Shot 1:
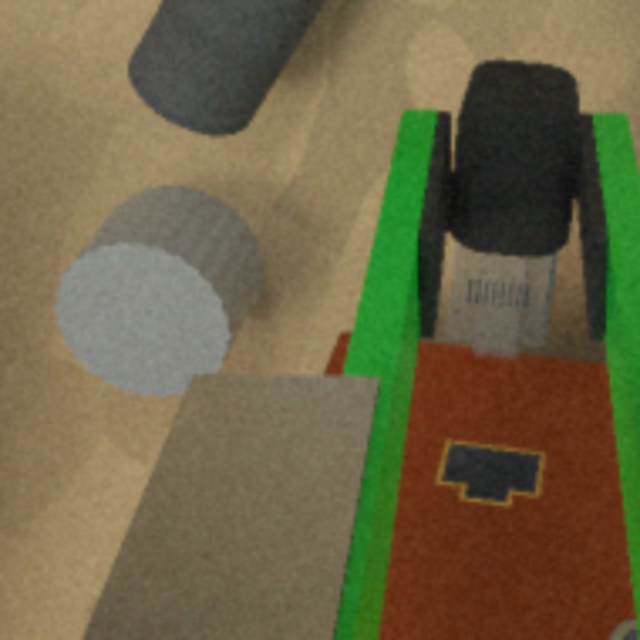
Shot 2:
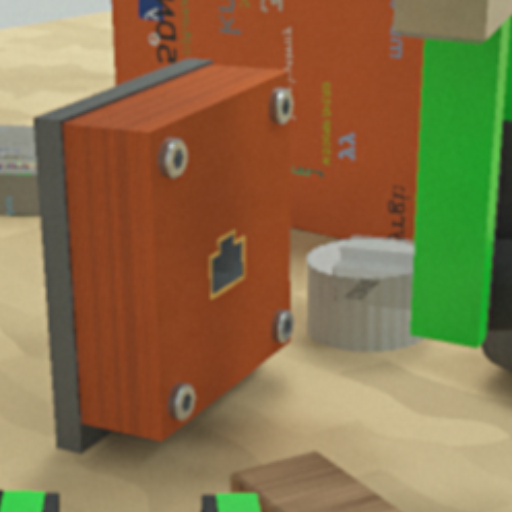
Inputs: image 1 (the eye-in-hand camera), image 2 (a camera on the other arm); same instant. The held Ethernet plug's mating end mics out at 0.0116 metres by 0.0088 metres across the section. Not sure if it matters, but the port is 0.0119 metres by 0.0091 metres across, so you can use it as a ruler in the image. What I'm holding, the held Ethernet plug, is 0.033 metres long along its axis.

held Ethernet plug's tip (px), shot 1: (496, 326)
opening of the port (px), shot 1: (491, 468)
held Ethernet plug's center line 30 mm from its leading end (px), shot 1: (521, 110)
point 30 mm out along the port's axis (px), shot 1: (503, 267)
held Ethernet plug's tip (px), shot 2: (348, 270)
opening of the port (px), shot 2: (227, 267)
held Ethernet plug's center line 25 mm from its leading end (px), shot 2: (488, 284)
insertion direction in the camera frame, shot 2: [-0.85, -0.15, 0.51]
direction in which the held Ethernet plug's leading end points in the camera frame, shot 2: [-0.81, -0.11, 0.57]
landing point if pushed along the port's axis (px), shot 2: (227, 252)
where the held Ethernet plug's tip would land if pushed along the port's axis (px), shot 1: (486, 482)
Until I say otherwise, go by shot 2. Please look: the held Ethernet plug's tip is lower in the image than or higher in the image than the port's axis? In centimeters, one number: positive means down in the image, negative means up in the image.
-0.26
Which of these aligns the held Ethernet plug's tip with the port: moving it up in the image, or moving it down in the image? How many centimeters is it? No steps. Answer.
down, 0.26 cm
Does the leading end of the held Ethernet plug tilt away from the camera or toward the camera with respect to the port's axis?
away
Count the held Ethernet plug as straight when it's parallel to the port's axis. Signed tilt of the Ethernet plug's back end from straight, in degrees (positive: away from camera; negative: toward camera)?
-4°
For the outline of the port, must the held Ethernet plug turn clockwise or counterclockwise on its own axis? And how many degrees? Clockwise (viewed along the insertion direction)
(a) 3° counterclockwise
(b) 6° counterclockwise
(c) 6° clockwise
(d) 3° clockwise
c
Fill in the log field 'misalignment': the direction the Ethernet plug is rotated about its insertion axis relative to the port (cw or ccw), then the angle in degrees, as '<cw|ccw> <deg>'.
ccw 6
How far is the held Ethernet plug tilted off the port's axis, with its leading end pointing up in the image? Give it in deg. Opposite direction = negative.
-2
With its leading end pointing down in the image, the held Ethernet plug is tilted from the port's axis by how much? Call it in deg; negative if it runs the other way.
2
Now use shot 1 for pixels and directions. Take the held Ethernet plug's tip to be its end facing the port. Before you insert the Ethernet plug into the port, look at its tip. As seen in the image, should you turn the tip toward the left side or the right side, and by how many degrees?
The right side, 3 degrees
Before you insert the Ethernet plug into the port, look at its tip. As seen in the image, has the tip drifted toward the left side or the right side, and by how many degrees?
The left side, 3 degrees
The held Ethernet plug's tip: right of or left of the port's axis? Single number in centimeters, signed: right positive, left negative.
-0.05
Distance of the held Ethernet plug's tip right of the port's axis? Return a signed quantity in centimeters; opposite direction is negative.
-0.05
